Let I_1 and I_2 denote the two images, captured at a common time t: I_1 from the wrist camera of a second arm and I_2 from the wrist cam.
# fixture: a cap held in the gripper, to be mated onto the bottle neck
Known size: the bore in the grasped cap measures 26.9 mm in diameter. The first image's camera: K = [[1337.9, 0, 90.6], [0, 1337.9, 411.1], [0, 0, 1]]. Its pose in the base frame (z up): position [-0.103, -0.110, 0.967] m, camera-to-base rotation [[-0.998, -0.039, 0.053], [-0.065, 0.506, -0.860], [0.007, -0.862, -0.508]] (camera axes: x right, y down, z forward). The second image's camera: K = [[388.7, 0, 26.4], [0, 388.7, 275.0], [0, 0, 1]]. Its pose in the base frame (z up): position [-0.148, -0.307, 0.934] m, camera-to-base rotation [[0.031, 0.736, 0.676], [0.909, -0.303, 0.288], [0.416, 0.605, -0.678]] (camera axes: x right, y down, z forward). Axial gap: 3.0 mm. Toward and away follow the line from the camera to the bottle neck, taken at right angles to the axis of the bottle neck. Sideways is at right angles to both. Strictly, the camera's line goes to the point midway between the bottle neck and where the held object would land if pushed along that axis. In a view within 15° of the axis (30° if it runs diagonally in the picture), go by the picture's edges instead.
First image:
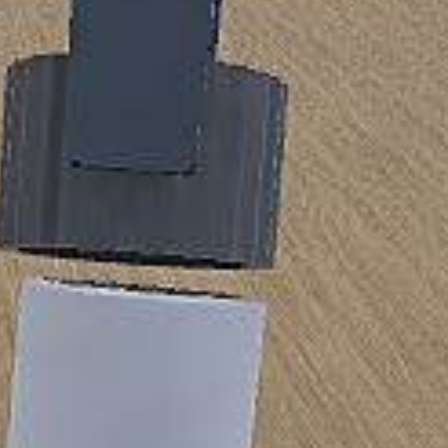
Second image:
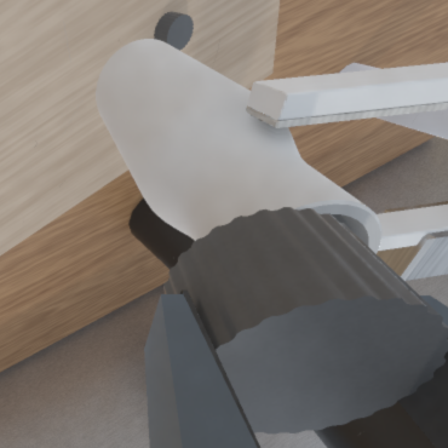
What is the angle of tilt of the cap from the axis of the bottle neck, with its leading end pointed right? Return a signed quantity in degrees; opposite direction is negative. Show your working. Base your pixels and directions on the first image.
Leading end at (133, 258)
10 mm back along its center line: (140, 169)
If it were straight, that would be at (142, 169)
The difference has a component of 1.8 px left
At about 8.87 px/mm, that's 1.8 / 8.87 = 0.2 mm
Its rear end leans asin(0.2 / 10) = 1° that way, so its leading end points right
So: 1
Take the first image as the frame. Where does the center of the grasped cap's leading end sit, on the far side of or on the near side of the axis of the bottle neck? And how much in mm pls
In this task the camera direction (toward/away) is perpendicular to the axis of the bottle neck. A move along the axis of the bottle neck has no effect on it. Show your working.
The first image: leading end at (133, 258), bottle neck at (143, 288)
The second image: leading end at (254, 284), bottle neck at (302, 265)
Let g be the gap along the axis, d the offset away from the first image's camera, and s the offset to the right in the first image
s ≈ -1.4 mm
In the first image it looks 3.3 mm out along the axis: 1.0 g + 0.03 d = 3.3
In the second image it looks -7.7 mm across the axis (right is positive): -0.68 d + 0.73 s = -7.7
Solving: g = 3.0 mm, d = 9.8 mm
So: 9.8 mm to the far side
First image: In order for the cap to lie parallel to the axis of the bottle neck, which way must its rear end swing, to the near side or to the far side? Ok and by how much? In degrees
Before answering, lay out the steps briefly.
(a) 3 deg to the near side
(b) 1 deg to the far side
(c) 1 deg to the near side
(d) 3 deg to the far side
If it were straight, the cap would be seen about 90° from end-on
It's seen about 93° from end-on
Its rear end leans 93 - 90 = 3° to the far side, so its leading end points to the near side
So: a
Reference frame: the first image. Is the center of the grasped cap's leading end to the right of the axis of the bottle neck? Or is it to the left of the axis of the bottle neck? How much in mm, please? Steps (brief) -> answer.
Leading end at (133, 258), bottle neck at (143, 288)
Gap along the axis ≈ 3.0 mm
Pushed straight on, it lands at (131, 285)
Its miss has a component of 12.9 px left
Scale that way ≈ 9.09 px/mm
Offset = 12.9 / 9.09 = 1.4 mm
So: 1.4 mm left
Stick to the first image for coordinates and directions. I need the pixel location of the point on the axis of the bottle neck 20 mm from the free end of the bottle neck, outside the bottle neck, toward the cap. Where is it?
(162, 97)
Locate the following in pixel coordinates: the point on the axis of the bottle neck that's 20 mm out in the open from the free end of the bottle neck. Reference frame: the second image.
(382, 350)
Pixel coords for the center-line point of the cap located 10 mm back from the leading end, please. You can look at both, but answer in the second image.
(279, 325)
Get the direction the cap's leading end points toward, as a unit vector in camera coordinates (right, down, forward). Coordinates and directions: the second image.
[0.04, -0.65, 0.76]
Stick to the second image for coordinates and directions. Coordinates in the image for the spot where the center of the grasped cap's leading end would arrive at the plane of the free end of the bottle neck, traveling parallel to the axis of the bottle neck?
(246, 273)
